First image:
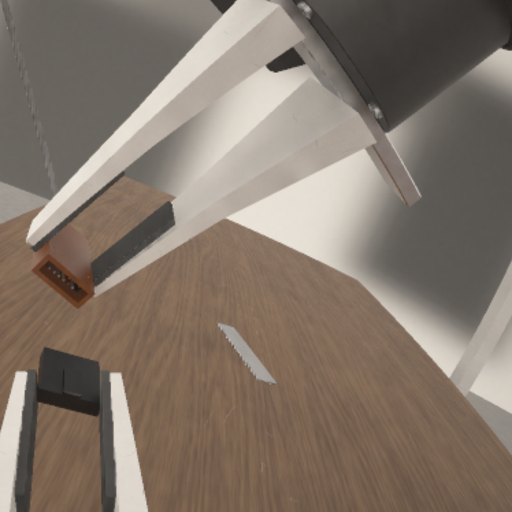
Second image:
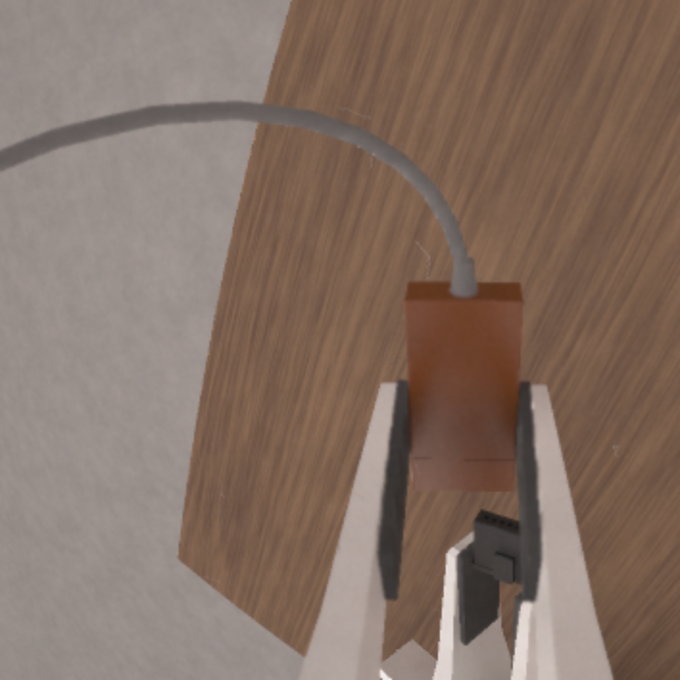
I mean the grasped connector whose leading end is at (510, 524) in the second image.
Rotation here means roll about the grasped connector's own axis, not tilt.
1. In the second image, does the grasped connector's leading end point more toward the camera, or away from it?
Toward
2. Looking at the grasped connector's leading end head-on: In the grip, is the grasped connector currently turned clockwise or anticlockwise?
Anticlockwise
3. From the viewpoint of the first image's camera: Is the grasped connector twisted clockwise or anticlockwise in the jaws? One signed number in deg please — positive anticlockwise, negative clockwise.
-19
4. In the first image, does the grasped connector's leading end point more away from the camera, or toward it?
Away
